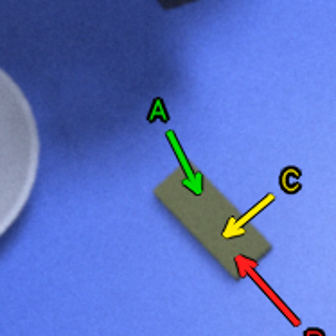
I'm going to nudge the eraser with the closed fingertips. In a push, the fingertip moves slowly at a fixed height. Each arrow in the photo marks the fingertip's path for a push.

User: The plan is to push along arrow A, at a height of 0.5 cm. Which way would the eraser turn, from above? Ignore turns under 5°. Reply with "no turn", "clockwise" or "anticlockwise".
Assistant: no turn
